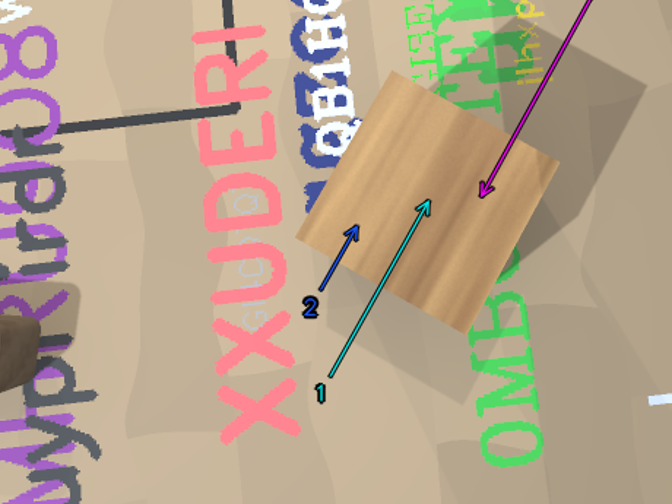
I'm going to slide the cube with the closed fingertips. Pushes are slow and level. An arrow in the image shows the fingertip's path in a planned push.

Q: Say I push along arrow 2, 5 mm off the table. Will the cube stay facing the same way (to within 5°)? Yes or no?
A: No
